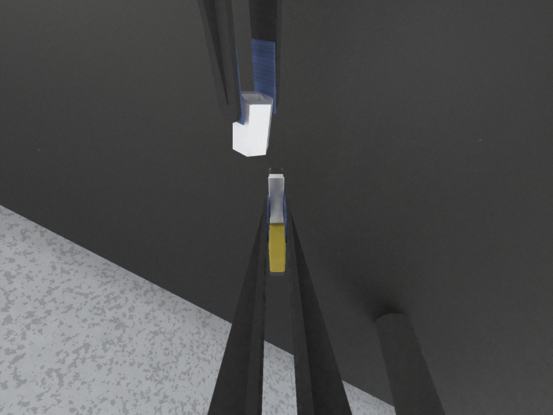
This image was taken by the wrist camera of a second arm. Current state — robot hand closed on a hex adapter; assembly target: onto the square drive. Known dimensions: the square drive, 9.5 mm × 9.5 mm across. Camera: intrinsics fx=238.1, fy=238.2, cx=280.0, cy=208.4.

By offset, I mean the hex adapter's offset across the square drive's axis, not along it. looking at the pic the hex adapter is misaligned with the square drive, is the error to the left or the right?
to the left
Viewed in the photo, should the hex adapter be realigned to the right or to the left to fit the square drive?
Right
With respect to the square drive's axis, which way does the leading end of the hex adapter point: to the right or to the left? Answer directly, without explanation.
left
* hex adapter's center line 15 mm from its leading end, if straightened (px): (248,120)
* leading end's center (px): (250,147)
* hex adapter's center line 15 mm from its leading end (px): (252,120)
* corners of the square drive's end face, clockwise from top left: (269,167), (282,167), (282,174), (269,174)
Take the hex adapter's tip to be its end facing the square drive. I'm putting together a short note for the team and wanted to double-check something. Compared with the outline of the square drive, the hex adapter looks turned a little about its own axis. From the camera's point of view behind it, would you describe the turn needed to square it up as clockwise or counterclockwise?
Clockwise
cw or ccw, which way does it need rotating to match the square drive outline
cw
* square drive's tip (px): (276,171)
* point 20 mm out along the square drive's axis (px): (275,139)
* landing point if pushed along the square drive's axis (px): (253,172)
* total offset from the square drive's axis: 13.5 mm
